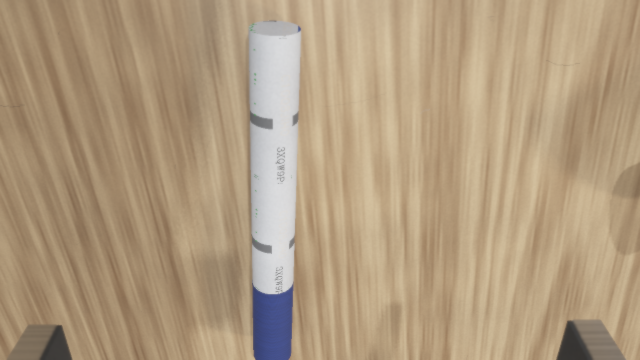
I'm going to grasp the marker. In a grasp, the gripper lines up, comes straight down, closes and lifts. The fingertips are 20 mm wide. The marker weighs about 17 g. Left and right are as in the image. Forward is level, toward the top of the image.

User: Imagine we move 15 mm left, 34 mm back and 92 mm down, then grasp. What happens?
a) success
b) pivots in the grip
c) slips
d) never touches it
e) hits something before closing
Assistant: a

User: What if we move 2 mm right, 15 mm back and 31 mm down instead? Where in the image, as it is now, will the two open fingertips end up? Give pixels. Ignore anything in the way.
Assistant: [130, 309] and [510, 305]
